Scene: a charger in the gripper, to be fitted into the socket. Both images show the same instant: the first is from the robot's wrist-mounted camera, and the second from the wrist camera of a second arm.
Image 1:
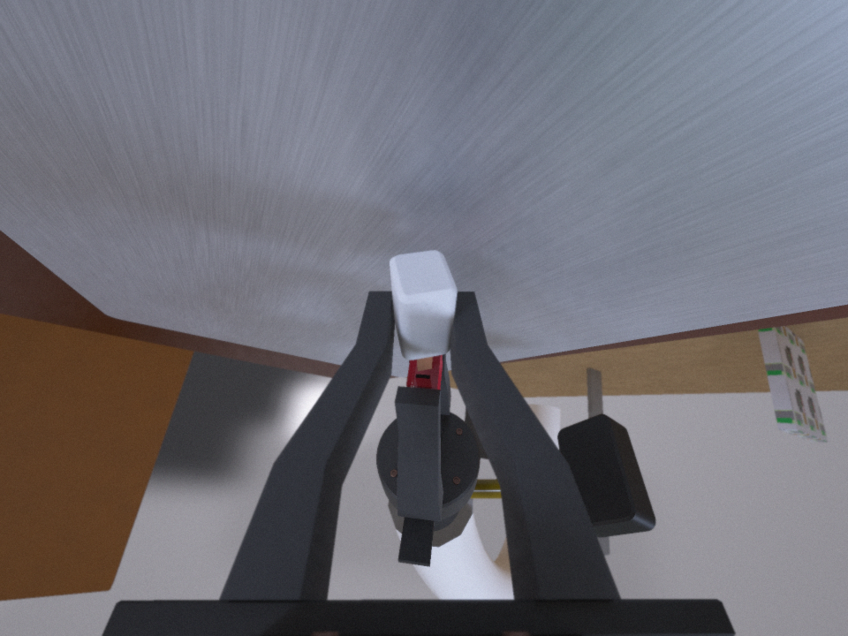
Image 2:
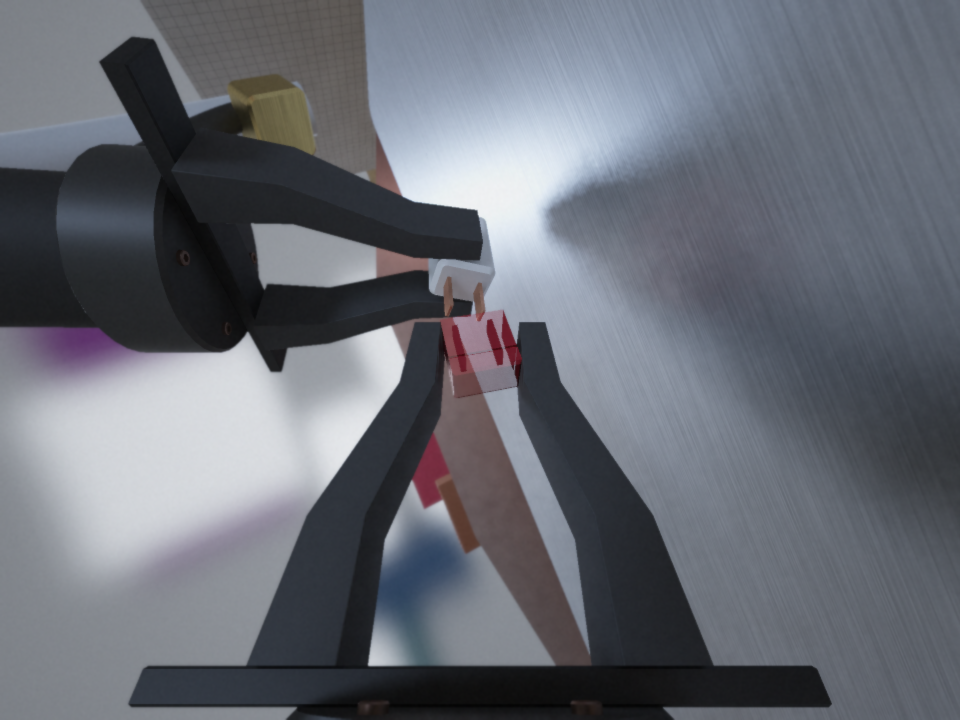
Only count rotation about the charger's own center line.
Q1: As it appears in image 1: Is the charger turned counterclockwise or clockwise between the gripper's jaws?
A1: Counterclockwise

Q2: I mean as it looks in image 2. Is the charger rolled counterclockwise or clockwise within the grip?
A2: Clockwise

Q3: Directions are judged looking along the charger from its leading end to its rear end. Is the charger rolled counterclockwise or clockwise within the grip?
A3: Clockwise

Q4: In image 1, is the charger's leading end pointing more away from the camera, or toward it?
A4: Away
